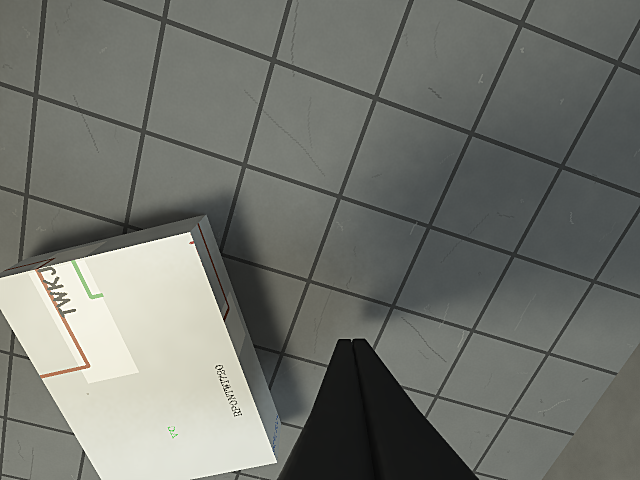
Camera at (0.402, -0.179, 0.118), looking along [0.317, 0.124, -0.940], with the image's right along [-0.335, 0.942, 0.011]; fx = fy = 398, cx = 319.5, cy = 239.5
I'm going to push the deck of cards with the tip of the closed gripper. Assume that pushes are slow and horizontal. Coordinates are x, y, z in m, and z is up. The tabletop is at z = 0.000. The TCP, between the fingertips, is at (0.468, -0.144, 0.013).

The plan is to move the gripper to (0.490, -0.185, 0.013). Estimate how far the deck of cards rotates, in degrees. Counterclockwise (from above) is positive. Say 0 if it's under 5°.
0

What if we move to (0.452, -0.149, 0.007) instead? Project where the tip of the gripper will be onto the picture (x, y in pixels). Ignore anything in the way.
(352, 289)

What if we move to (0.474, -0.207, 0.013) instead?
(146, 303)
